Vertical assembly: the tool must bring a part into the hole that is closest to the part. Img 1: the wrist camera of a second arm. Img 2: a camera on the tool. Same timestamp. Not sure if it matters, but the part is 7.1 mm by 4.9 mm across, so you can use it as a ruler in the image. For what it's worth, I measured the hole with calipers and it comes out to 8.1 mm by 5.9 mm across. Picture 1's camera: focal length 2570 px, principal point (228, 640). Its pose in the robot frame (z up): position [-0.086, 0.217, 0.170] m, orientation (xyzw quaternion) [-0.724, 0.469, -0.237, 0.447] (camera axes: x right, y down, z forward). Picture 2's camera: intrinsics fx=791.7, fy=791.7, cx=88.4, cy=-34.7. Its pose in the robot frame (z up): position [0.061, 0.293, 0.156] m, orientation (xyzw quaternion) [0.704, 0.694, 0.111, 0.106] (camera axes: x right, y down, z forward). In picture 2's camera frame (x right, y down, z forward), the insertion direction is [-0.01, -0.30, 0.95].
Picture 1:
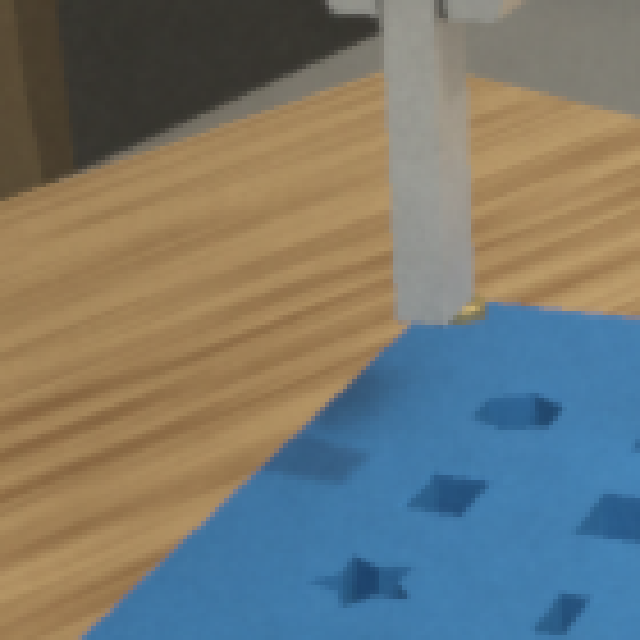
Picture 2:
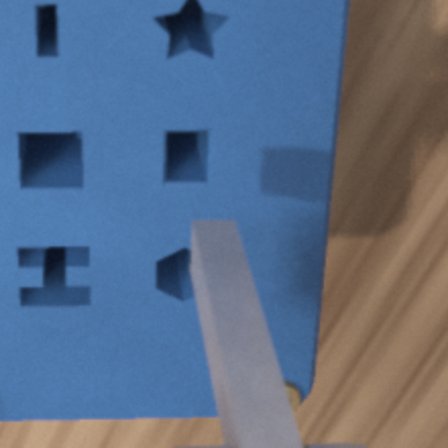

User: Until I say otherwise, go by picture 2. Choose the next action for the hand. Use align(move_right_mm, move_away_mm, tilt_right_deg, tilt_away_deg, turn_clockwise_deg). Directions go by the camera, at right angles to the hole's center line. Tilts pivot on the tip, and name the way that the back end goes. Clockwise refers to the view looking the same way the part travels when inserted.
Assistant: align(-0.5, -0.1, 0, 0, 0)
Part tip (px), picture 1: (435, 310)
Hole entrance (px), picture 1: (446, 491)
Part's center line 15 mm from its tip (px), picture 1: (429, 155)
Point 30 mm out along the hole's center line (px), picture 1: (435, 196)
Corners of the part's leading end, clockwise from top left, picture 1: (395, 321), (425, 293), (473, 299), (444, 327)
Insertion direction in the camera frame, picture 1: [0.08, 0.87, 0.49]
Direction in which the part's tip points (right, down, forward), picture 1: [0.07, 0.87, 0.49]
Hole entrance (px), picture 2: (187, 158)
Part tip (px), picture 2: (212, 245)
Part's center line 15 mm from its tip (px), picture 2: (236, 343)
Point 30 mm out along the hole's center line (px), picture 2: (225, 315)
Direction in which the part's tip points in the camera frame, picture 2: [-0.01, -0.31, 0.95]
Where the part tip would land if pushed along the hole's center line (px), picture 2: (190, 158)
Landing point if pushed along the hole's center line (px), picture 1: (442, 491)
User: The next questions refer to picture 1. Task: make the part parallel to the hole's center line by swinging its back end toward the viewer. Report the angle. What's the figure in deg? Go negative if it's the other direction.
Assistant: 0
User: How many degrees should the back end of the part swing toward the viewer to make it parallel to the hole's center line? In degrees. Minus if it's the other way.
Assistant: 0
